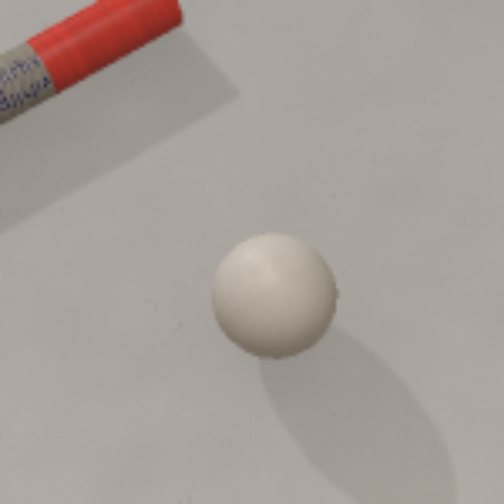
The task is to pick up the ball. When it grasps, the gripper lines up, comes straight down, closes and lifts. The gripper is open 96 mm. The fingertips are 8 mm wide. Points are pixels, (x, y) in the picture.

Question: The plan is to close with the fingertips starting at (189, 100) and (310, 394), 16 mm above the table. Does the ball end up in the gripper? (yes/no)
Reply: yes
